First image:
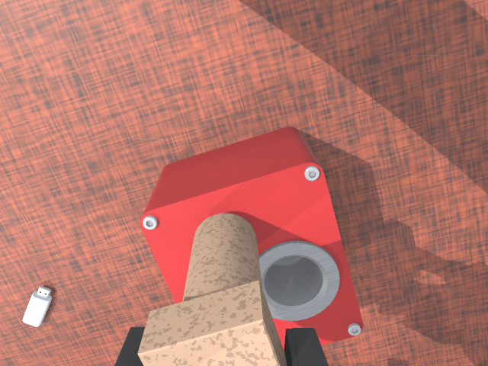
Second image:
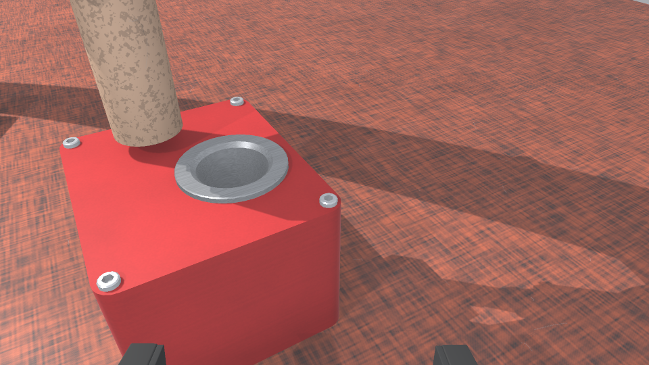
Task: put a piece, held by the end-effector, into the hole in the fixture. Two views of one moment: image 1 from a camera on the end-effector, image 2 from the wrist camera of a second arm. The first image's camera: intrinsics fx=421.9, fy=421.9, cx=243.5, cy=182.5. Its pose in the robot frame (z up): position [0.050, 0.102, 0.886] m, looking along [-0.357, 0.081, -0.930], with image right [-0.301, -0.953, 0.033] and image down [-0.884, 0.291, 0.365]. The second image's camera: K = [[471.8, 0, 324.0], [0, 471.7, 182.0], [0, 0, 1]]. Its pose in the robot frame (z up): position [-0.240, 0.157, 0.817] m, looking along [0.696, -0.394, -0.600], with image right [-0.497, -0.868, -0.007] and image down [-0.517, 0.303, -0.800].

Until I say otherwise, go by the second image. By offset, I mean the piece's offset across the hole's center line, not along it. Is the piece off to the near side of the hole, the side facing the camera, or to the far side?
far
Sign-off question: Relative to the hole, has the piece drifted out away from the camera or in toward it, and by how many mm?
Out away from the camera, 32 mm
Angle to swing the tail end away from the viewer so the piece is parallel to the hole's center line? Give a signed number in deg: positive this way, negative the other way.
-1
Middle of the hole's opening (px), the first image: [294, 284]
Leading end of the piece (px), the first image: [225, 241]
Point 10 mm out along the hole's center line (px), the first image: [297, 296]
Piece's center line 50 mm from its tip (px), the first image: [223, 308]
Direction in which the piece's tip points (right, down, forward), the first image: [-0.03, -0.35, 0.94]
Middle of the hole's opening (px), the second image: [231, 163]
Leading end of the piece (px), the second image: [148, 129]
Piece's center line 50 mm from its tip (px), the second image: [117, 14]
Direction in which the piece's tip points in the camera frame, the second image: [0.02, 0.81, 0.59]
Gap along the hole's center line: 5 mm
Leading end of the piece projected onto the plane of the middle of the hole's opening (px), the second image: [151, 138]
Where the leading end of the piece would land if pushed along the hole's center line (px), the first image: [225, 236]
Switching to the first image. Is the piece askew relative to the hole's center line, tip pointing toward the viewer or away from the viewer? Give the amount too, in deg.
Away, 1 degree
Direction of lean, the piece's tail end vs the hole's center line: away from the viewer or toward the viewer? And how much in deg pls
Toward, 1 degree
